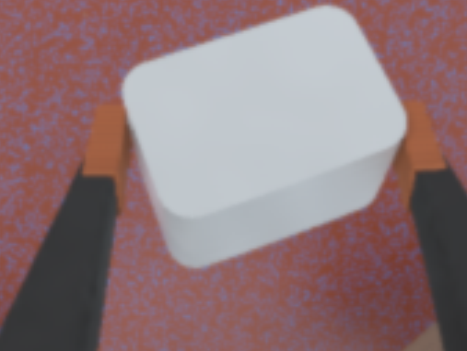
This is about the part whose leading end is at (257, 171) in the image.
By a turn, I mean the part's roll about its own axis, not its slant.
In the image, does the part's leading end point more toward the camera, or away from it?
Away

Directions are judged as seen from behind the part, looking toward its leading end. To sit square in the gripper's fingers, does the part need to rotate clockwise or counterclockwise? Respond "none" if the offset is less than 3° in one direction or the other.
Clockwise

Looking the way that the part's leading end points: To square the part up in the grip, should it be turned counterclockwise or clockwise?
Clockwise

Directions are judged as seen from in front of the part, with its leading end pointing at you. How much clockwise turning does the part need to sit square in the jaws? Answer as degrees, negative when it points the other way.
-20.2
